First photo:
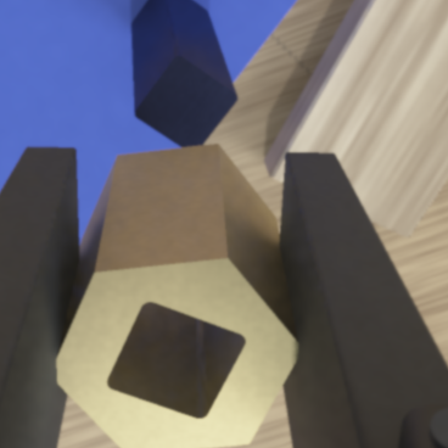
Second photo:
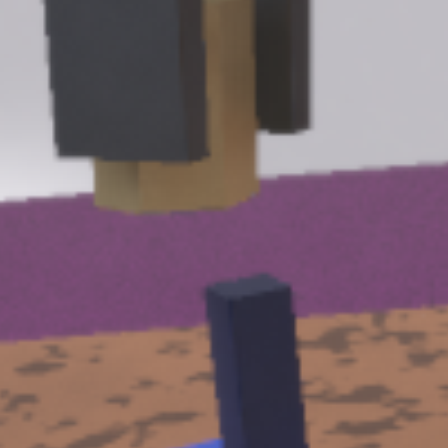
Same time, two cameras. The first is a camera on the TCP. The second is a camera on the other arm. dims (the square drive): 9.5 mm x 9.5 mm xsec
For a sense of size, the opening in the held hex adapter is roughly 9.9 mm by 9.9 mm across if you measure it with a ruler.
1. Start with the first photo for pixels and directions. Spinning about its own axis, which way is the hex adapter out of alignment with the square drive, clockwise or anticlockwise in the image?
It's out anticlockwise.
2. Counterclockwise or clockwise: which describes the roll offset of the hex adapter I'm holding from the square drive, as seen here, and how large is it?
Counterclockwise, 13.1°.
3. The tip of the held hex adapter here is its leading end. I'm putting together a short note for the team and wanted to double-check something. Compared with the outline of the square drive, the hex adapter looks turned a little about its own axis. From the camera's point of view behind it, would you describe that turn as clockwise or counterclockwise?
Counterclockwise
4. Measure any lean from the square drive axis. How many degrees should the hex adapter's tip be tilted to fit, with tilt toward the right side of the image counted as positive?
-3.5°
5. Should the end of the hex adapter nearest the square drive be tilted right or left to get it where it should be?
left
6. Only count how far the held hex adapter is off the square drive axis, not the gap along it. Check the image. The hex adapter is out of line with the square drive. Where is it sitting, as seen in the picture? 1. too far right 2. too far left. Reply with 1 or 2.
2
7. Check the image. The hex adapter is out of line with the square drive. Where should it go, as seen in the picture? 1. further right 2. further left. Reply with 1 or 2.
1
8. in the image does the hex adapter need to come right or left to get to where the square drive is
right
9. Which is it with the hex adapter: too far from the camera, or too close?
Too far from the camera, 10.5 mm.
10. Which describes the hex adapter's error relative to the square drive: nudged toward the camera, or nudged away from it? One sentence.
It's nudged away from the camera.
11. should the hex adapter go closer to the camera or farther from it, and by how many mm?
closer to the camera, 10.5 mm
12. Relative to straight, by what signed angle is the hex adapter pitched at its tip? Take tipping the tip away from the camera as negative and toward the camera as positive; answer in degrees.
-1.9°
